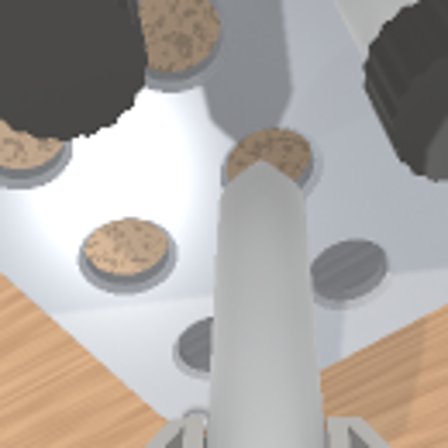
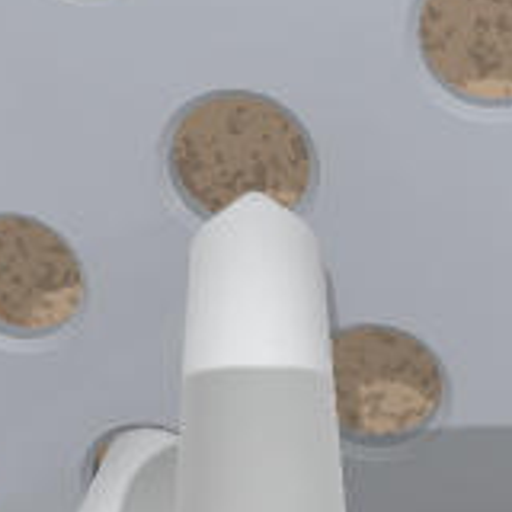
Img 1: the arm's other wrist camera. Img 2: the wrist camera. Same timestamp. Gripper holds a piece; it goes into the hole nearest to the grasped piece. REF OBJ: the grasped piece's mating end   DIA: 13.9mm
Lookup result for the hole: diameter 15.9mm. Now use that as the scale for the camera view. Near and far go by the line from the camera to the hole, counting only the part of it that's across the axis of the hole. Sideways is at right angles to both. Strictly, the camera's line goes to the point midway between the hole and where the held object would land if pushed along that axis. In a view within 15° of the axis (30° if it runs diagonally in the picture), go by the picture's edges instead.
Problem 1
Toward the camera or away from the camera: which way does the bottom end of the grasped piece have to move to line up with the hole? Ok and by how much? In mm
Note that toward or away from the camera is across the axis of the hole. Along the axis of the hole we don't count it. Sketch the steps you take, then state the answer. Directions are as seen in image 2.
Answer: Image 2: tip at [254, 205], hole at [236, 170]
Image 1: tip at [261, 169], hole at [271, 170]
Let g be the gap along the axis, d the offset away from image 2's camera, and s the offset to the right in image 2
s ≈ 3.4 mm
In image 2 it looks 2.6 mm out along the axis: 0.4 g + 0.92 d - 0.02 s = 2.6
In image 1 it looks -0.8 mm out along the axis: 0.6 g - 0.63 d - 0.5 s = -0.8
Solving: g = 3.1 mm, d = 1.5 mm
So: toward, 1.5 mm

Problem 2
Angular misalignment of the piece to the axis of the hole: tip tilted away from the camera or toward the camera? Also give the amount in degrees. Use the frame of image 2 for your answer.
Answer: toward, 2 degrees

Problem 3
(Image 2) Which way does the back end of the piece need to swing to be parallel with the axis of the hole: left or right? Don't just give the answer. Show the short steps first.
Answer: Tip at [254, 205]
30 mm back along its center line: [257, 361]
If it were straight, that would be at [201, 329]
The difference has a component of 64.5 px right
At about 10.8 px/mm, that's 64.5 / 10.8 = 6.0 mm
Its back end leans asin(6.0 / 30) = 12° that way, so its tip points left
So: left
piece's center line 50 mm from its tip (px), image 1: [264, 355]
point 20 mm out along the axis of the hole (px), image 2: [201, 243]
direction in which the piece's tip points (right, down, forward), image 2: [0.04, -0.58, 0.82]
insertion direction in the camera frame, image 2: [0.21, -0.48, 0.85]
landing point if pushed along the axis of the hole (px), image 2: [258, 194]
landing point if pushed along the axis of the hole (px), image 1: [257, 159]

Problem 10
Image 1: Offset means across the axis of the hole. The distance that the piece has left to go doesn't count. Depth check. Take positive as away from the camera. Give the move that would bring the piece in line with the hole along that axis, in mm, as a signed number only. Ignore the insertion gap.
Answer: +3.3

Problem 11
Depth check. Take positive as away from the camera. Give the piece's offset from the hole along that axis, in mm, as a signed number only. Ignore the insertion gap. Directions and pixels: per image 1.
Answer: -3.3
